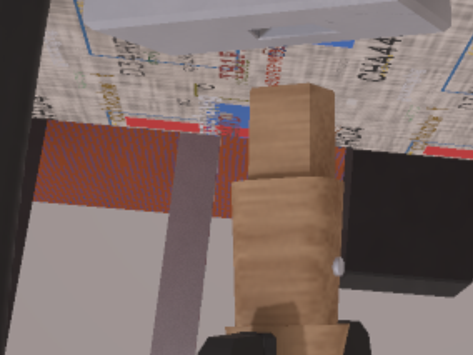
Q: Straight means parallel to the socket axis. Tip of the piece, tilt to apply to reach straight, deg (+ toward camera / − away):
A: 4°
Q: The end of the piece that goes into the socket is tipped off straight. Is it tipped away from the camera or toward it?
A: away
